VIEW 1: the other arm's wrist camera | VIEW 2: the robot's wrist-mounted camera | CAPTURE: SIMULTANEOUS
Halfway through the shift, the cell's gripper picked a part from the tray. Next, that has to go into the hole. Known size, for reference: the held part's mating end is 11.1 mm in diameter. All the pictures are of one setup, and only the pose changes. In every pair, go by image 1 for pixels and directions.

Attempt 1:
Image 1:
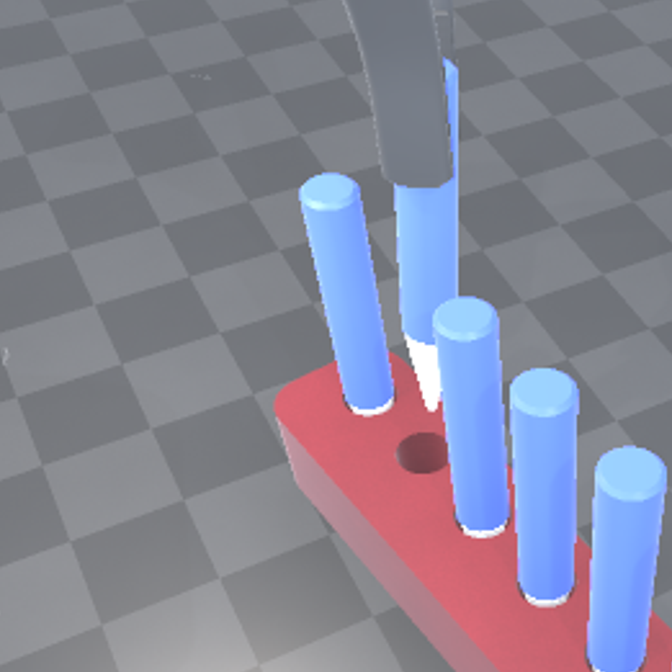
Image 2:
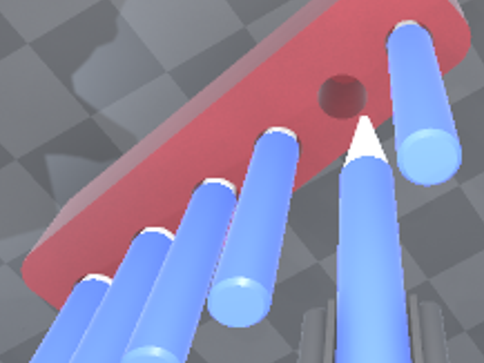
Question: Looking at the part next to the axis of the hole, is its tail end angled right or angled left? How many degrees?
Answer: Right, 5°
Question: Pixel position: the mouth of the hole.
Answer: [424, 452]

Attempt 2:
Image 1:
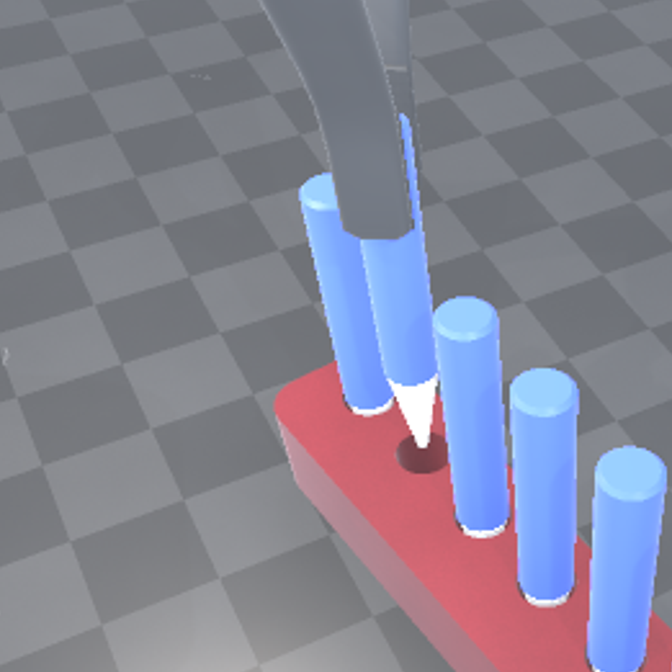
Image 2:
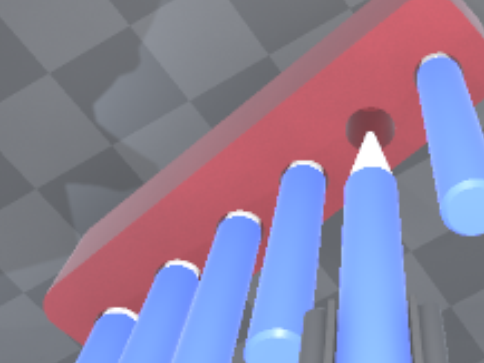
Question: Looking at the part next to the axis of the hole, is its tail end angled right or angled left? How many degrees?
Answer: 0°
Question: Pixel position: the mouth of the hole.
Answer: [424, 452]

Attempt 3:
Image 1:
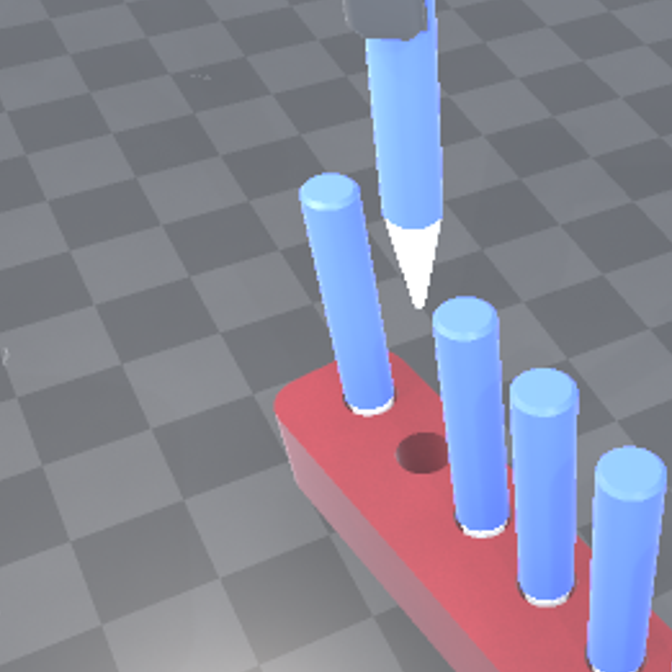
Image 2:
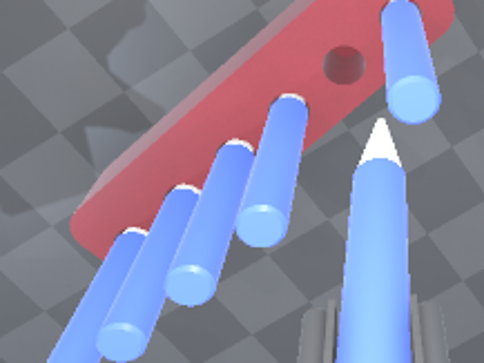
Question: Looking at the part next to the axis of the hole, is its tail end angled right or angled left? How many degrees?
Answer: Right, 3°
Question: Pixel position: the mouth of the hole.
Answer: [424, 452]

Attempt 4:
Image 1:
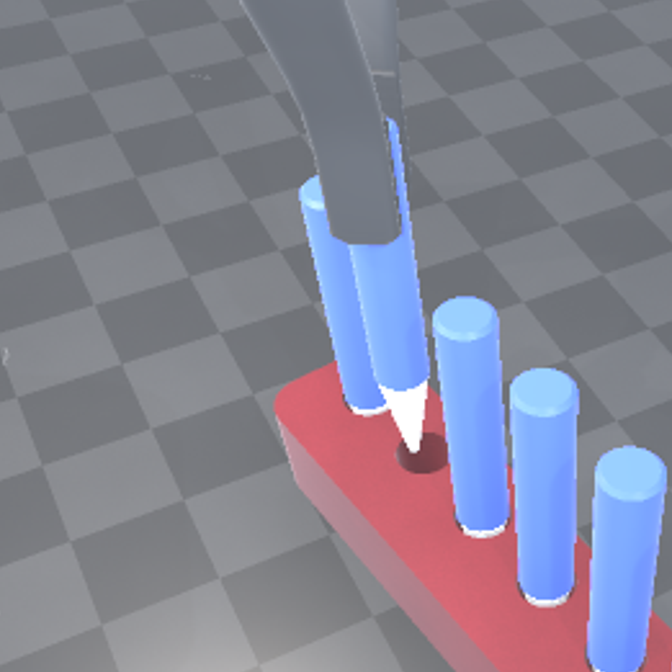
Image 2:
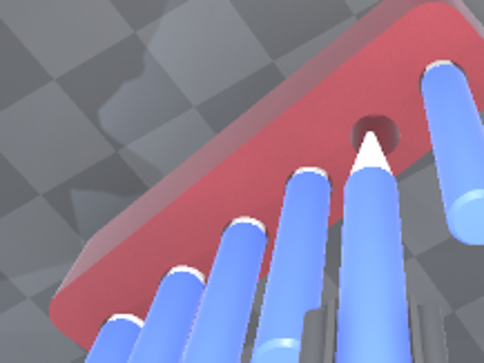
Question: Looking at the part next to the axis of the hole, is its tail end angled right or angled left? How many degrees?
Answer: 0°
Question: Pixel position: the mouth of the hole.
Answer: [424, 452]

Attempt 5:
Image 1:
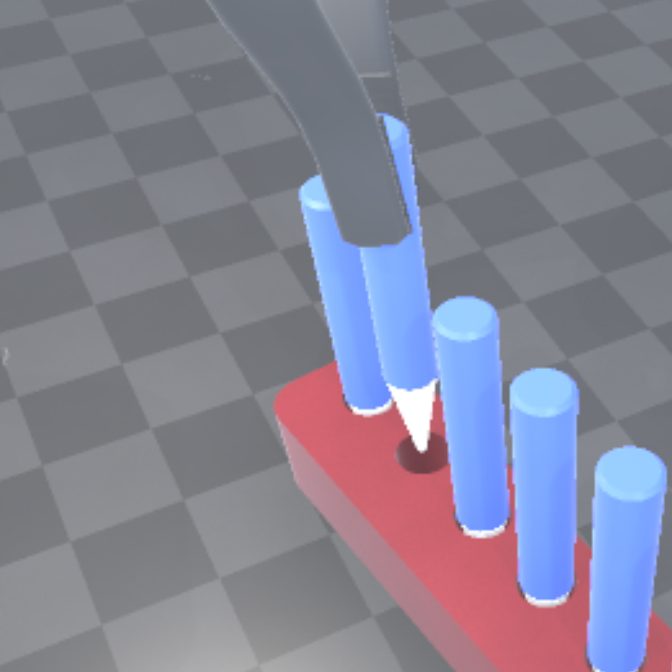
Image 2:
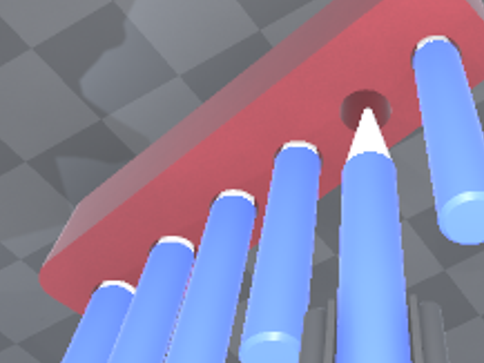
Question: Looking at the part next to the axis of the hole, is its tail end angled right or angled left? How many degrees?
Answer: 0°
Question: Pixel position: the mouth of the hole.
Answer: [424, 452]
